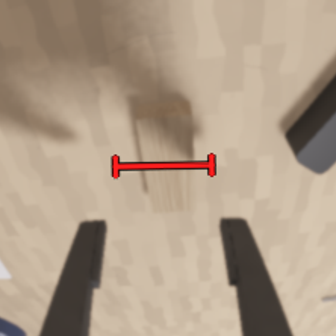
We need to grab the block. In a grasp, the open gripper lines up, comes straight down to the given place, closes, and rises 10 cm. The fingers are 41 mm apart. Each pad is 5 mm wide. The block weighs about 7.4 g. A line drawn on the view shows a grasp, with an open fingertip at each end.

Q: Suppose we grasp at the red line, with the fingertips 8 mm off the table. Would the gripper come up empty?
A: No
